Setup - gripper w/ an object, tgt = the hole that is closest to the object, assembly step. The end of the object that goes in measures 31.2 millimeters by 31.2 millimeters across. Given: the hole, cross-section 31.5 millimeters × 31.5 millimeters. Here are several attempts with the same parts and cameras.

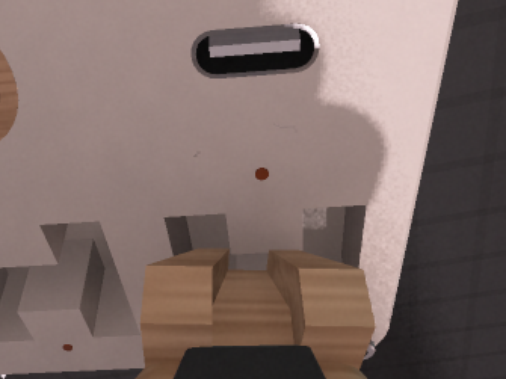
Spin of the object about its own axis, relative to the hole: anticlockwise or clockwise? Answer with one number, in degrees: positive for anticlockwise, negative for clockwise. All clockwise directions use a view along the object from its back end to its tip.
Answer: -8

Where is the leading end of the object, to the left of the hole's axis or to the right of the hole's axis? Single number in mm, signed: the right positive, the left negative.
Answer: -4

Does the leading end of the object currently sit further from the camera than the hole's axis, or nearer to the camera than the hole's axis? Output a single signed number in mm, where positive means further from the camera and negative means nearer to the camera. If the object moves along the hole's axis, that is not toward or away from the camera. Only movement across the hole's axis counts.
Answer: 0

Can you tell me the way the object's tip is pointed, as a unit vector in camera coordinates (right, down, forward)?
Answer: [-0.02, -0.78, 0.63]

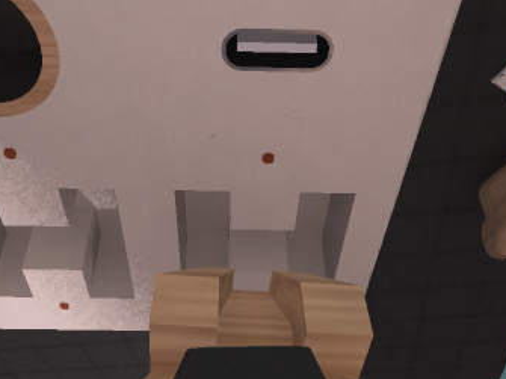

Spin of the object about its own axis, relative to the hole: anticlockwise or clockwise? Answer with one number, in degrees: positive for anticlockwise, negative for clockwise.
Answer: -3

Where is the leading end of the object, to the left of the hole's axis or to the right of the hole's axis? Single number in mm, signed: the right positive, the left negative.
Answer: -2

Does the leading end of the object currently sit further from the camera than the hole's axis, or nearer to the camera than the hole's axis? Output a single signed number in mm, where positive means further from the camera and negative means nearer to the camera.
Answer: 0

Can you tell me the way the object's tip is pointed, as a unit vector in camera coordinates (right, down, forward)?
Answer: [0.00, -0.70, 0.71]

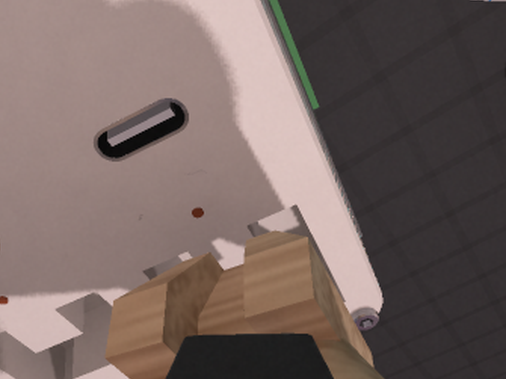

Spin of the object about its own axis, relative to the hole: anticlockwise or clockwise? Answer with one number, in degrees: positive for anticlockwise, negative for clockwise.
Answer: 1

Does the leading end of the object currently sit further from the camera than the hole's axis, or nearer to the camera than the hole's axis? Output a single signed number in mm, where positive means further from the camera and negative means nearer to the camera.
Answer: -15

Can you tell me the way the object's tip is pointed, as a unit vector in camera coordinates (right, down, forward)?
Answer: [0.00, -0.80, 0.60]

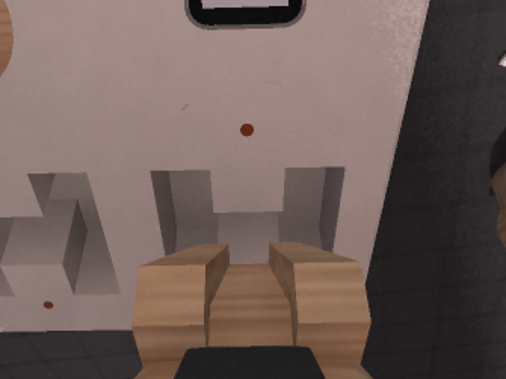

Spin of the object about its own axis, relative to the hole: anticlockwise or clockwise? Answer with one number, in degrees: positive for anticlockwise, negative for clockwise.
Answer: 0

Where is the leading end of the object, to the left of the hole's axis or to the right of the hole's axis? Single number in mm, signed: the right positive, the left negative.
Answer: 0

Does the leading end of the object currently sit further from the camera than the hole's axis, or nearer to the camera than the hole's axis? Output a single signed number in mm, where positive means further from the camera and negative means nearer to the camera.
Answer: 0

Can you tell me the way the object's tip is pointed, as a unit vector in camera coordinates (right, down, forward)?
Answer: [0.00, -0.80, 0.60]

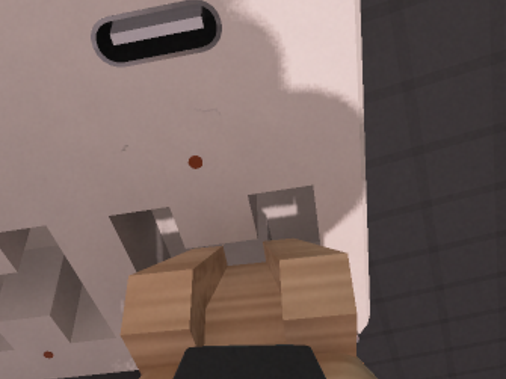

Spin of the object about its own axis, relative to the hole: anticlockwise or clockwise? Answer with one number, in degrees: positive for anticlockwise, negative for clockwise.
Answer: -2

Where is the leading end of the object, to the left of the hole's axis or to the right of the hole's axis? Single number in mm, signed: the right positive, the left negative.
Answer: 3

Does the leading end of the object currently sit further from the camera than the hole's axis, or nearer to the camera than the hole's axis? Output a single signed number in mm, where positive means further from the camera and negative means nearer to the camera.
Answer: 2

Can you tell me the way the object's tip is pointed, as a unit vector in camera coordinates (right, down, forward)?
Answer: [0.00, -0.80, 0.60]

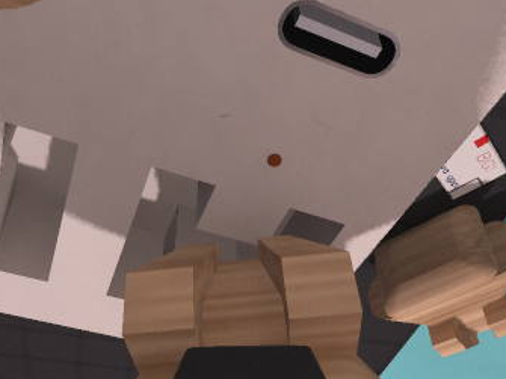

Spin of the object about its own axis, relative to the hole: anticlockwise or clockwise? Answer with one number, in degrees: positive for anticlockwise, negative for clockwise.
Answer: 27

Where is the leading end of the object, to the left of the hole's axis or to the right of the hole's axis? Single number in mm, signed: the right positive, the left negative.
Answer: 4

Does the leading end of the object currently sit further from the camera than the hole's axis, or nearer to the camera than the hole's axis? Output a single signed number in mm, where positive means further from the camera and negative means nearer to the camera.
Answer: 2

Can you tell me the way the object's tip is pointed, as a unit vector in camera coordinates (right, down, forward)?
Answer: [-0.05, -0.81, 0.59]

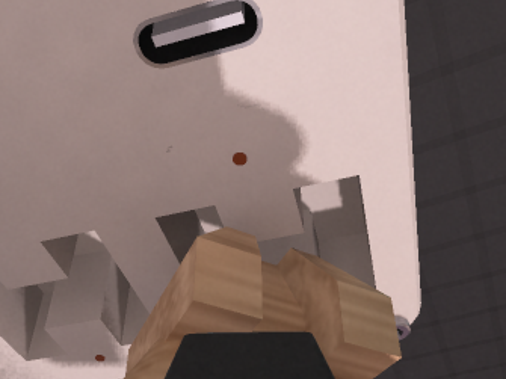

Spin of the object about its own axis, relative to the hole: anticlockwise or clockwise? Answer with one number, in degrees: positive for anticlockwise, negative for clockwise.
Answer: -41

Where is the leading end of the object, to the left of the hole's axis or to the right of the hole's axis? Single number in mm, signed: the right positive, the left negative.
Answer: -4

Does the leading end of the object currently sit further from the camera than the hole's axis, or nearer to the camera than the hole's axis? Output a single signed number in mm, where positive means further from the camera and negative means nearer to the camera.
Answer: 1

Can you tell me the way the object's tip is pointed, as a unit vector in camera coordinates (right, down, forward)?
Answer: [0.01, -0.82, 0.58]

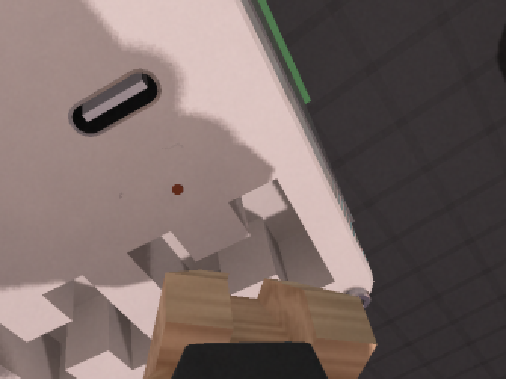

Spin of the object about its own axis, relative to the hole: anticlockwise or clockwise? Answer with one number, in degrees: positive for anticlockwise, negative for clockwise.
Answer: -41

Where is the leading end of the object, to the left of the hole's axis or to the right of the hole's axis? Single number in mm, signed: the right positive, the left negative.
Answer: -2

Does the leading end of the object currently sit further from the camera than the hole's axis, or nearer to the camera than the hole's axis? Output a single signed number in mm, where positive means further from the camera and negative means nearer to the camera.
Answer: -2

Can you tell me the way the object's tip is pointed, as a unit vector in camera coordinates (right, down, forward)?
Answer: [-0.09, -0.68, 0.72]
